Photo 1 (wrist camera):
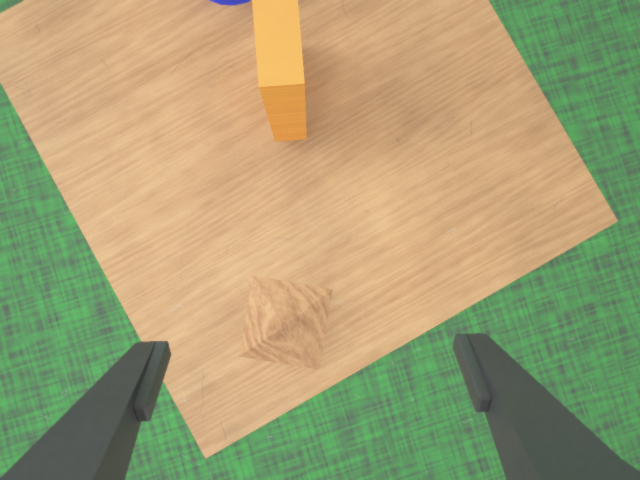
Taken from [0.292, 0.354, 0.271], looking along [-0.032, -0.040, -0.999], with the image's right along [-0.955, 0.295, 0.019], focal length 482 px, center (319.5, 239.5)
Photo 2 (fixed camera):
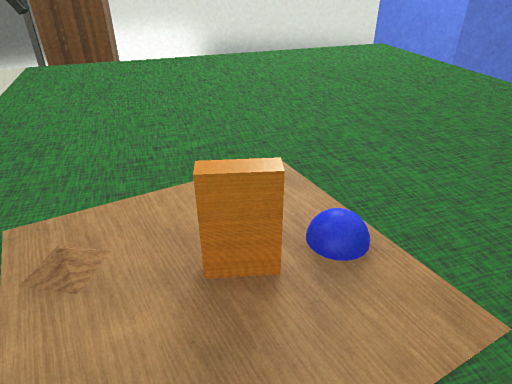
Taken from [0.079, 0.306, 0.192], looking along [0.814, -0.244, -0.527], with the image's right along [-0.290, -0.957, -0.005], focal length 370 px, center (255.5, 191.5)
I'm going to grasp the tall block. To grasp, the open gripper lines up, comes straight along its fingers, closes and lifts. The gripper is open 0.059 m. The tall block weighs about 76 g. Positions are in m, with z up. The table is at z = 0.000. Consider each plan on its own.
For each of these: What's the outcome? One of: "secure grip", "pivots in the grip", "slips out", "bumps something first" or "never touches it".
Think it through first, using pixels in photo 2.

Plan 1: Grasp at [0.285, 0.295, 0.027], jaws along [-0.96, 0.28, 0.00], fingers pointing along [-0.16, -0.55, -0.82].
Open fingertips: [191, 216] and [179, 271]
Their height above the table: 0.027 m
Way in: clear.
Between the pads: nothing. They close 0.011 m to the side of it.
Answer: never touches it

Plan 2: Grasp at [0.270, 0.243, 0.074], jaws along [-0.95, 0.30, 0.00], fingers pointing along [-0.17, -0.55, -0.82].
Open fingertips: [265, 209] and [264, 161]
Their height above the table: 0.074 m
Way in: clear.
The fingers overlap it by 0.015 m from their tips.
Width at the pads: 0.018 m
Once gripped, the pads press on it head-on.
Weight: about 76 g
Center of mass: [240, 221]
The pads can hold that.
Answer: secure grip

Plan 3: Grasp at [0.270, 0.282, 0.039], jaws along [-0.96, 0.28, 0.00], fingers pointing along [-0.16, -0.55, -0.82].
Open fingertips: [211, 212] and [202, 269]
Their height above the table: 0.039 m
Way in: clear.
The fingers overlap it by 0.013 m from their tips.
Width at the pads: 0.019 m
Once gripped, the pads press on it about 10° from head-on.
Weight: about 76 g
Center of mass: [240, 221]
The pads can hold that.
Answer: secure grip
